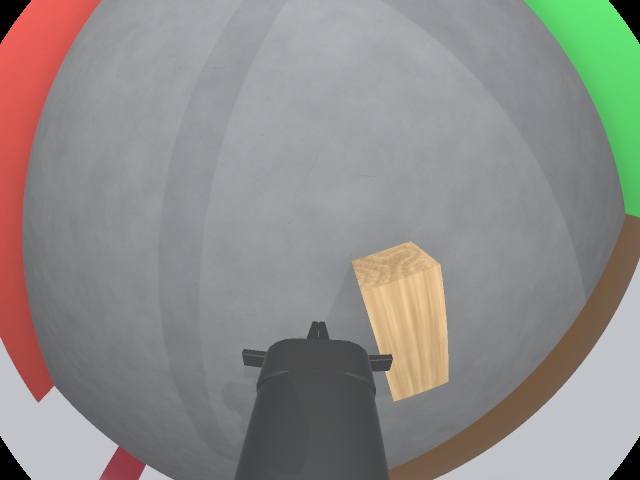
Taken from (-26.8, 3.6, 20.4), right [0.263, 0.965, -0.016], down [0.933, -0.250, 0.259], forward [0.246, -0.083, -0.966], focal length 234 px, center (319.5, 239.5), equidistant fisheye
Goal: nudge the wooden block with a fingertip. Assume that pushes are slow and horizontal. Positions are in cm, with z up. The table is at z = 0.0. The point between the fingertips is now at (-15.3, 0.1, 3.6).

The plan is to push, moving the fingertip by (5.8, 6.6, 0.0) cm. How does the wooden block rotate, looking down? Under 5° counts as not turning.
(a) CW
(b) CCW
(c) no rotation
b

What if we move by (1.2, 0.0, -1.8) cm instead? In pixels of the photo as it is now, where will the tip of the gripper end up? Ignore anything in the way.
(322, 322)

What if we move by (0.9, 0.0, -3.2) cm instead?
(321, 312)
